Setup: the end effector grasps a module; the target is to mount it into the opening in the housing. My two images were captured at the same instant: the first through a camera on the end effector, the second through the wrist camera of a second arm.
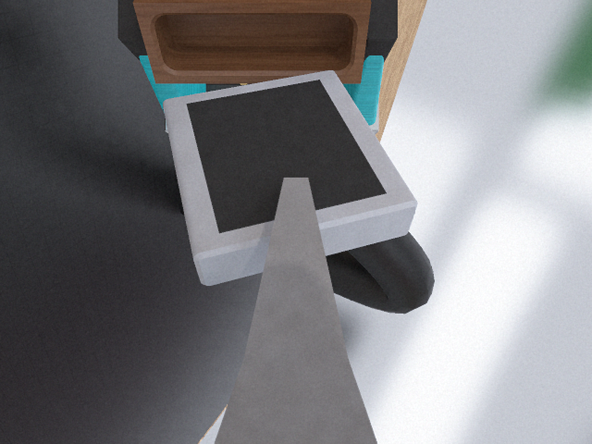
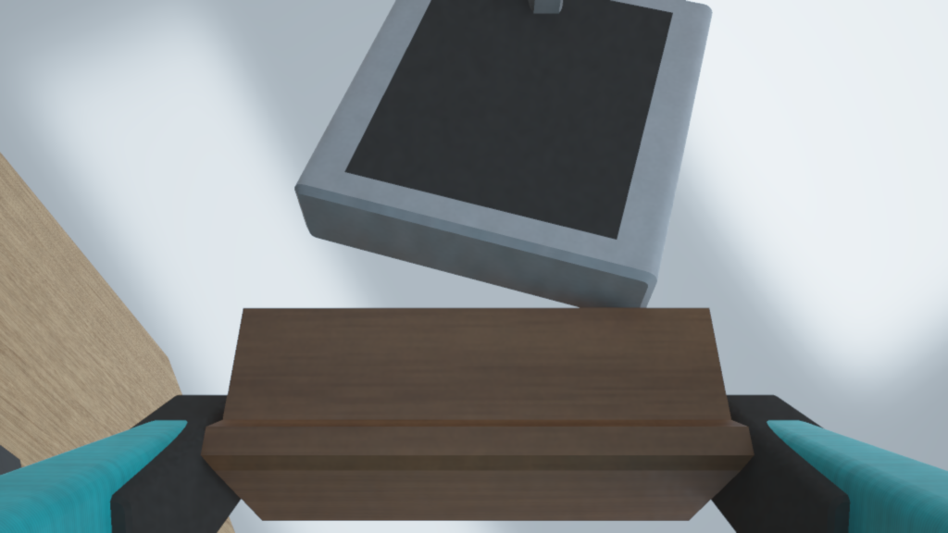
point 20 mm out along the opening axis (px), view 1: (251, 84)
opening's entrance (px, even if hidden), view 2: (475, 347)
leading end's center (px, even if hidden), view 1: (252, 100)
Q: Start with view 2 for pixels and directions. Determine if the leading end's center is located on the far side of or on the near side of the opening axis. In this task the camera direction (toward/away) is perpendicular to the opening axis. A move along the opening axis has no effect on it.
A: near side
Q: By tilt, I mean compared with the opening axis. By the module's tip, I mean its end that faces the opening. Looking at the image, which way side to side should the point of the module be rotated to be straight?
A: Right
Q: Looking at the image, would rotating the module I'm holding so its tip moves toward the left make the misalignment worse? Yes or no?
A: Yes
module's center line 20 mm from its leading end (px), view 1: (268, 140)
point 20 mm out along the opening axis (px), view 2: (474, 244)
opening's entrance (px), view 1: (255, 46)
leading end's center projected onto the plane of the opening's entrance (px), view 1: (254, 86)
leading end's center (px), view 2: (466, 257)
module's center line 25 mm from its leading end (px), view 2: (511, 137)
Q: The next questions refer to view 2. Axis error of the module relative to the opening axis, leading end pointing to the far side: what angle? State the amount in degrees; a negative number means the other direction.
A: 0
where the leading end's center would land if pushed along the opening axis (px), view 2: (466, 304)
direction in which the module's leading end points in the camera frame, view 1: [-0.30, -0.75, 0.60]
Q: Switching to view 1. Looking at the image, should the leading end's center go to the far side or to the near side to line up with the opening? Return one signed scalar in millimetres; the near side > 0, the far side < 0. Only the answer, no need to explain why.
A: 14.2
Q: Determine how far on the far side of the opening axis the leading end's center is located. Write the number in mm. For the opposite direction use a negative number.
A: 14.2
